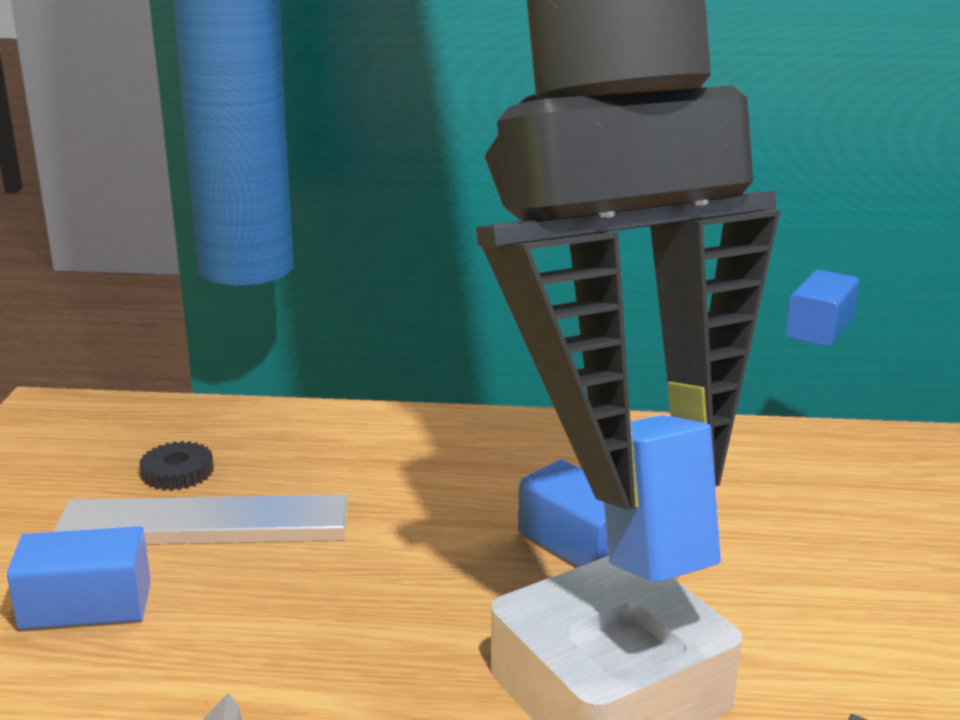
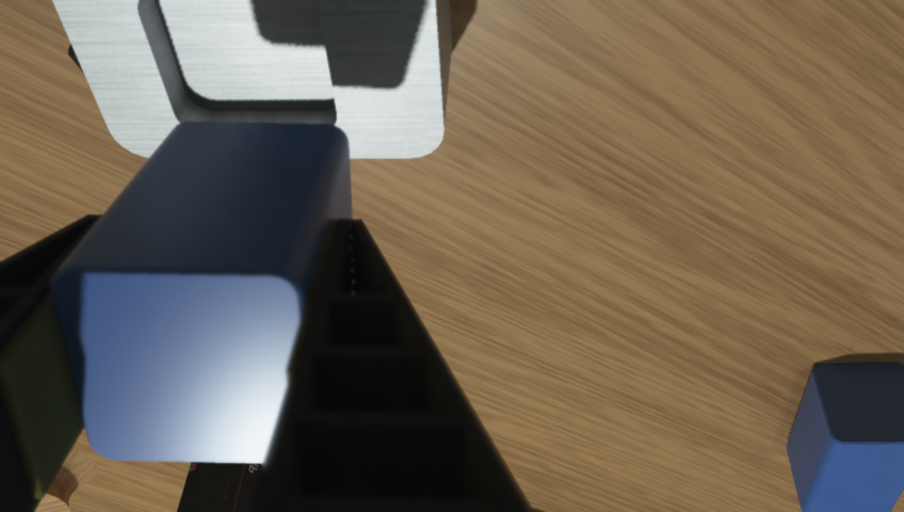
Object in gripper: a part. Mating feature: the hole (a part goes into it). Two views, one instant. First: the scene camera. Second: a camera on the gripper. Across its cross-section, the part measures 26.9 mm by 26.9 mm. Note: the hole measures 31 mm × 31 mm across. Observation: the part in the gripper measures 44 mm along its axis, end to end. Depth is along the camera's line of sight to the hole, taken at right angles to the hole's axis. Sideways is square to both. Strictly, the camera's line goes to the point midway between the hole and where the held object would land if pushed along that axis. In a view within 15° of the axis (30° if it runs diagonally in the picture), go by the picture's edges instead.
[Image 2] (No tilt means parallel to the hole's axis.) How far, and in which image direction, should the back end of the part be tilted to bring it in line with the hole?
4.8° to the right
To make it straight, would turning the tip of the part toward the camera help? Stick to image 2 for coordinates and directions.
Yes
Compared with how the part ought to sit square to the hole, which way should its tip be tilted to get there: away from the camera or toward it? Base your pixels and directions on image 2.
Toward it
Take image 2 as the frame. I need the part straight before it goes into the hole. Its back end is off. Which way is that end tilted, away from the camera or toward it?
Toward the camera.
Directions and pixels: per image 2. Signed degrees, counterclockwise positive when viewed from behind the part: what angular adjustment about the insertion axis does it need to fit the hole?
+3.0
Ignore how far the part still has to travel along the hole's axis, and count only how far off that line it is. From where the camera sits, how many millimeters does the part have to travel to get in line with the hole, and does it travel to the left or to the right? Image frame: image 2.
10.7 mm, to the left
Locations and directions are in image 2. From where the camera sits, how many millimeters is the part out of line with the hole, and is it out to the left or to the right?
10.7 mm, to the right
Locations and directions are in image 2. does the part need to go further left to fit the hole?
yes
